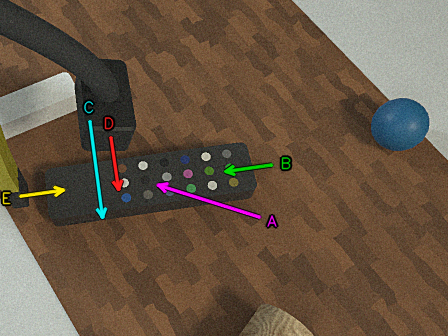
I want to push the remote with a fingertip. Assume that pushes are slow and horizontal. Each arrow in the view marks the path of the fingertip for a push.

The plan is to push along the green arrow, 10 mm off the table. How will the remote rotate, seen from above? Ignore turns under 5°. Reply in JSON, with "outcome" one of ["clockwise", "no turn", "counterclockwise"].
{"outcome": "no turn"}
